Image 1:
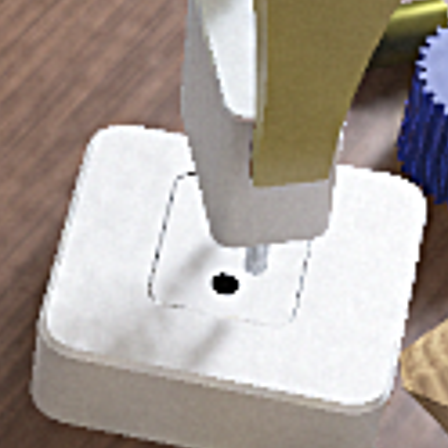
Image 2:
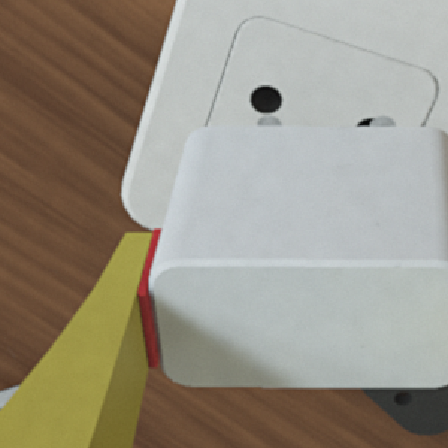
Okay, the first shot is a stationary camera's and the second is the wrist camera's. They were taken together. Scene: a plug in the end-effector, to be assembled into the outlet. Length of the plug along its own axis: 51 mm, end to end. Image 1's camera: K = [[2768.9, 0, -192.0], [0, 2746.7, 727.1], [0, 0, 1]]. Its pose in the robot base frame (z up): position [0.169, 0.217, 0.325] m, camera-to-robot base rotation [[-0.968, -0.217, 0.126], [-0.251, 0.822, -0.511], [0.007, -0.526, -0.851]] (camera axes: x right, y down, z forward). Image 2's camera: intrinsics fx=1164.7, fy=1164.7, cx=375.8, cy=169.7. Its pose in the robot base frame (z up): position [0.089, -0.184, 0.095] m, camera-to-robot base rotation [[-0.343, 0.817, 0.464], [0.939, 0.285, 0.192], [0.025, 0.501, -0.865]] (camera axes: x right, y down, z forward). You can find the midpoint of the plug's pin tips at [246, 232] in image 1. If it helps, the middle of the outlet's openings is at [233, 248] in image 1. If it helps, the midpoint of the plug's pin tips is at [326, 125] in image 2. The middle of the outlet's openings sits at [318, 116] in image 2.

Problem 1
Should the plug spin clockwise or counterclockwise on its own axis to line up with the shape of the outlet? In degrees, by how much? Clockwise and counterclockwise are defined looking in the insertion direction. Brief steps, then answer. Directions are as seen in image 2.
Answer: Across its tip, its midline runs from [257, 125] to [395, 125]
Matched to the outlet, that would run from [260, 104] to [391, 145]
So it's rolled about 20° counterclockwise
Answer: 20° clockwise

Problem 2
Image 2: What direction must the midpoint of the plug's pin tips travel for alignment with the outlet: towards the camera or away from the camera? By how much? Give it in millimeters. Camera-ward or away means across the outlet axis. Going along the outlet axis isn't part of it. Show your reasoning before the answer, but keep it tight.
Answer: Image 2: tip at [326, 125], outlet at [318, 116]
Image 1: tip at [246, 232], outlet at [233, 248]
Let g be the gap along the axis, d the offset away from image 2's camera, and s the offset to the right in image 2
s ≈ 1.3 mm
In image 2 it looks 1.5 mm out along the axis: 0.46 g + 0.89 d - 0.01 s = 1.5
In image 1 it looks 3.4 mm out along the axis: 0.67 g - 0.2 d - 0.71 s = 3.4
Solving: g = 6.0 mm, d = -1.4 mm
Answer: 1.4 mm away

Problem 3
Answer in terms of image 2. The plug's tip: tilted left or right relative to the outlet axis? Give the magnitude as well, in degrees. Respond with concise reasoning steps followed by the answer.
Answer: Tip at [326, 125]
50 mm back along its center line: [310, 323]
If it were straight, that would be at [321, 304]
The difference has a component of 10.6 px left
At about 7.64 px/mm, that's 10.6 / 7.64 = 1.4 mm
Its rear end leans asin(1.4 / 50) = 2° that way, so its tip points right
Answer: 2° right

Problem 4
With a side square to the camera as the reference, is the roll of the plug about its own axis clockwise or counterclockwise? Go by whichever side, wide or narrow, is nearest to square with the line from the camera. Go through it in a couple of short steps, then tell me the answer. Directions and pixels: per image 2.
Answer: Across its tip, its midline runs from [257, 125] to [395, 125]
Square to the camera, that would run from [257, 119] to [395, 131]
So it's rolled about 5° counterclockwise
Answer: Counterclockwise

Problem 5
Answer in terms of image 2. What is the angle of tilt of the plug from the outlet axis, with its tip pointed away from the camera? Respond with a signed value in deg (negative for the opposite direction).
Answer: -4

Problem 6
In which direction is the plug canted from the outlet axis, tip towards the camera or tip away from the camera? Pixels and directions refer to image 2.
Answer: Towards

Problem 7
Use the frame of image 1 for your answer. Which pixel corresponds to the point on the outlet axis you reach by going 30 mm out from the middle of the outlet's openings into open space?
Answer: [255, 140]

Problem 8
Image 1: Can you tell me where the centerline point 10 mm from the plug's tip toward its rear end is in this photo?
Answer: [249, 196]

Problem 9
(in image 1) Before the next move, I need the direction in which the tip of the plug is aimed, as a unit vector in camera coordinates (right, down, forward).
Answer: [0.06, 0.55, 0.84]

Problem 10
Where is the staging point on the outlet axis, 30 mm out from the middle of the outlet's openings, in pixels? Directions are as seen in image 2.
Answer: [315, 208]

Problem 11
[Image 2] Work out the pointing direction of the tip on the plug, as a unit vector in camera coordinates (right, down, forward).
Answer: [0.01, -0.55, 0.83]

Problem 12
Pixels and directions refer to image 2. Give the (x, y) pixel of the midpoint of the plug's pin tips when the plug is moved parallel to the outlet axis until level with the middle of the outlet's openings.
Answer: [326, 109]

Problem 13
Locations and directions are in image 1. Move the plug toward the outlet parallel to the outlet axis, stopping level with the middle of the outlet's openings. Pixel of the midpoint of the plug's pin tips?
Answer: [241, 253]

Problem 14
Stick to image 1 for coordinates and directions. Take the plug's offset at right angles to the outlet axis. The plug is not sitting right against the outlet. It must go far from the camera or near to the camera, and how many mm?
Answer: Far from the camera, by 0.9 mm.

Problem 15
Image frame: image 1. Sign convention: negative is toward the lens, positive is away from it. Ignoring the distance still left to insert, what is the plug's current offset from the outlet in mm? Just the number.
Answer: -0.9

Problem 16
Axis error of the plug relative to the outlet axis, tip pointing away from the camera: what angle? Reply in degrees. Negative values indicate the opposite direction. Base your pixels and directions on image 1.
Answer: -1

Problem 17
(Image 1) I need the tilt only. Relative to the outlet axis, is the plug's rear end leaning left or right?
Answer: Left

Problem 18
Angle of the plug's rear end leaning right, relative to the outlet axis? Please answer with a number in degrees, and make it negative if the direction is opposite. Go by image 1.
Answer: -4
